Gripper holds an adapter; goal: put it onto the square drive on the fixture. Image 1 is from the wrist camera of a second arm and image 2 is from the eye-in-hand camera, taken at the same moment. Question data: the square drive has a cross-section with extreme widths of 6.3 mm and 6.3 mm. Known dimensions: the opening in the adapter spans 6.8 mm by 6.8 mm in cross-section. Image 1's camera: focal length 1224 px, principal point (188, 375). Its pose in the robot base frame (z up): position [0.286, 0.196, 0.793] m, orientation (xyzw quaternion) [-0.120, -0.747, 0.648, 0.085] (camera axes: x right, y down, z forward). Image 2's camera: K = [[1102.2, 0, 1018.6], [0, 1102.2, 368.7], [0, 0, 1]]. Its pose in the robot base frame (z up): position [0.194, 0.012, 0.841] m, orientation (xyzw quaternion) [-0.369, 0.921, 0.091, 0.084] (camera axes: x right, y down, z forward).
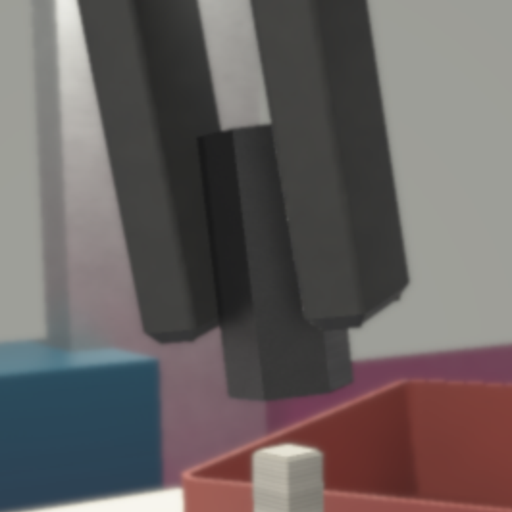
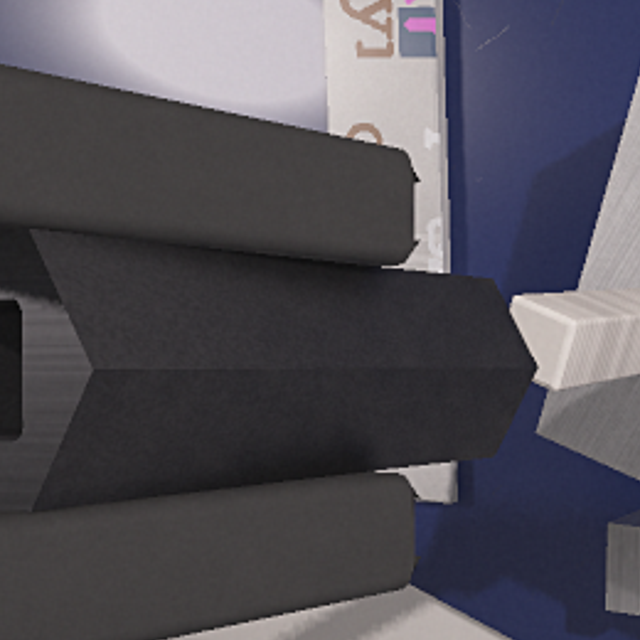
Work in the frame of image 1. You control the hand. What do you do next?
Tilt the adapter's back end 6° to the right, pivoting on its leading end. Roll it 22° clockwise, as seen from its back end. Move the adapter 1 mm to the left and 2 mm further from the camera. Then slide it straight on.
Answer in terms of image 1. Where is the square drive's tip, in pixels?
(287, 450)
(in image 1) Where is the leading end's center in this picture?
(291, 391)
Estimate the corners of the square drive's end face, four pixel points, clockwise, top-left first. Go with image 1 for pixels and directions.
(256, 450), (288, 444), (318, 450), (286, 457)
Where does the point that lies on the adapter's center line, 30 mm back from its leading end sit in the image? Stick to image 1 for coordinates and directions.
(262, 142)
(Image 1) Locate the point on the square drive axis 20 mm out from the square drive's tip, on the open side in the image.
(284, 288)
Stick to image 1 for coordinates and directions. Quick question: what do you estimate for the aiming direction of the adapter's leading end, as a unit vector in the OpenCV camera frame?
[0.12, 0.99, 0.11]
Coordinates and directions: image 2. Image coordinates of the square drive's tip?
(531, 343)
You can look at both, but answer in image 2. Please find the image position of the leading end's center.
(453, 368)
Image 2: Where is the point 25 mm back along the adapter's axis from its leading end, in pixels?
(110, 369)
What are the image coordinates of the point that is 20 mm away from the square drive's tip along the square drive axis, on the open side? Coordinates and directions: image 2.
(329, 369)
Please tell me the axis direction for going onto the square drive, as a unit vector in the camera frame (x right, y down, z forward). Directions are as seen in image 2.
[0.22, -0.10, 0.97]
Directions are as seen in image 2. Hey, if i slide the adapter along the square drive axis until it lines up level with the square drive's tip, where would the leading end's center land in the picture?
(519, 358)
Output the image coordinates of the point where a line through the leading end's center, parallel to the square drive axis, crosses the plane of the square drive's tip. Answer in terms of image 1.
(292, 453)
